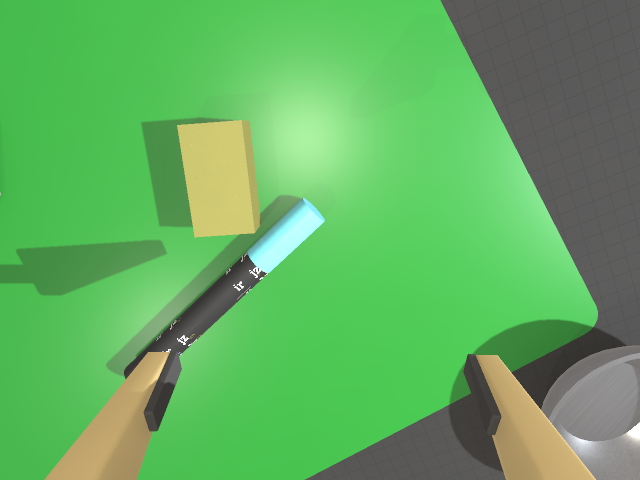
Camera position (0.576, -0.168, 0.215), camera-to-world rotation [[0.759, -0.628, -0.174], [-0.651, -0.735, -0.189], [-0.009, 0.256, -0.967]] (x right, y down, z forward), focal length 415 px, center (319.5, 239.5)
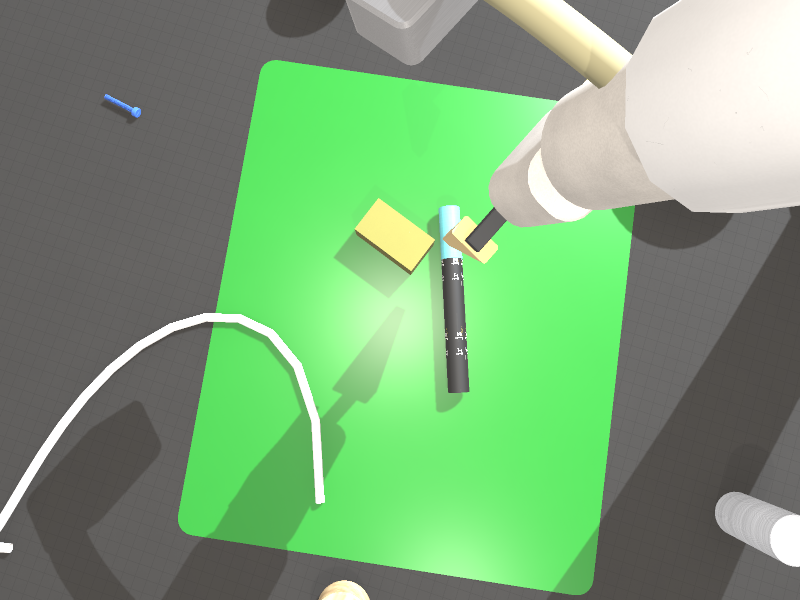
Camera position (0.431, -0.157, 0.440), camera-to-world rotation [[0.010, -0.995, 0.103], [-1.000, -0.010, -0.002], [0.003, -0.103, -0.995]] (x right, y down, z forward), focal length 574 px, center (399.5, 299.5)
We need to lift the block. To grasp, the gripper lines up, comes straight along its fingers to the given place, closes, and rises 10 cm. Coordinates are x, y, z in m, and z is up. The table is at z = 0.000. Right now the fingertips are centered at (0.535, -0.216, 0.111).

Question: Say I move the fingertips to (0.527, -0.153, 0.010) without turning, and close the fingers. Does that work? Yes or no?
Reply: Yes

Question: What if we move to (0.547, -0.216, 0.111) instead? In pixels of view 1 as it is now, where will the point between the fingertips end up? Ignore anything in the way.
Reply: (356, 335)

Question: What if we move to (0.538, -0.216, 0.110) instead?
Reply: (329, 352)

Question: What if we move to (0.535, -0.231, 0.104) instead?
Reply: (354, 381)

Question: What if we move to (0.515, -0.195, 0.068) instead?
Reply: (248, 292)

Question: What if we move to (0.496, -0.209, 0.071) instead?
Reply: (235, 350)

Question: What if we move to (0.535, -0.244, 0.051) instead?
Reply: (366, 331)

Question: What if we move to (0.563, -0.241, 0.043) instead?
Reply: (409, 278)
